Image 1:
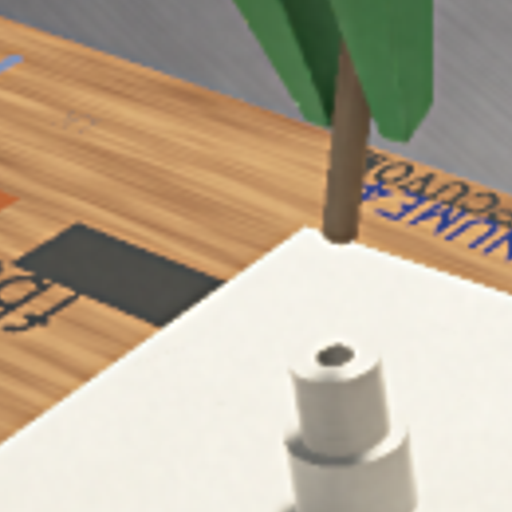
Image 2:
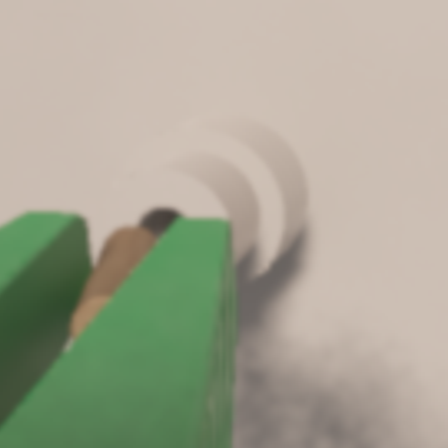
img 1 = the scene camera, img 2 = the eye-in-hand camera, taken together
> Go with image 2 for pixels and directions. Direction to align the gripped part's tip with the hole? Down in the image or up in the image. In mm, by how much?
Down, 1.6 mm
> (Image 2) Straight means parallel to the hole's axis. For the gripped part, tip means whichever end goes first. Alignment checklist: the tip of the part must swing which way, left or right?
right
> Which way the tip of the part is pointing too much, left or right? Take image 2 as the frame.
It points too much to the left.
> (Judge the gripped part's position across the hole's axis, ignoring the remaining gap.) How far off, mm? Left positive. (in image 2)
-2.0 mm
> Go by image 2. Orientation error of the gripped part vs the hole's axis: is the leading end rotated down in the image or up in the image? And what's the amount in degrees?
Down, 1°
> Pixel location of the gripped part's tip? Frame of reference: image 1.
(339, 235)
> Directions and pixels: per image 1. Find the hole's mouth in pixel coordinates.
(334, 355)
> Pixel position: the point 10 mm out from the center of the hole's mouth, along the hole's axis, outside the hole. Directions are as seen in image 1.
(323, 281)
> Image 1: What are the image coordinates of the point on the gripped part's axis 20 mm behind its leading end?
(355, 86)
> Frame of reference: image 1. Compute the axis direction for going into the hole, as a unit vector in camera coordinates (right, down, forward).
[0.07, 0.83, 0.56]
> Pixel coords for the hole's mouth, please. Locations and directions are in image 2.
(164, 234)
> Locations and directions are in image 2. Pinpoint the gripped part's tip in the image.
(131, 252)
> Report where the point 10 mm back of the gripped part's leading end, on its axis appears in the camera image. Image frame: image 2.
(124, 277)
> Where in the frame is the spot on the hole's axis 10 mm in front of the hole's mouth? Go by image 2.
(128, 259)
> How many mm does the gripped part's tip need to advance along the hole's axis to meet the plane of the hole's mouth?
15.6 mm
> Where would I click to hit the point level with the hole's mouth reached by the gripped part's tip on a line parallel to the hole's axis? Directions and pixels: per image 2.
(188, 215)
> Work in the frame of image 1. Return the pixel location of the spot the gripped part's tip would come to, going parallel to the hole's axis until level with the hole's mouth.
(356, 350)
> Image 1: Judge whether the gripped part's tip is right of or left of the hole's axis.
Right
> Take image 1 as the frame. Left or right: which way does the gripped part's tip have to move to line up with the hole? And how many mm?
Left, 2.5 mm
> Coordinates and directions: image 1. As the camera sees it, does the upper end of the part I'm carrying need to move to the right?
No
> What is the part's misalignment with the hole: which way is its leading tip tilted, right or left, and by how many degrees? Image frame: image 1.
Left, 12 degrees
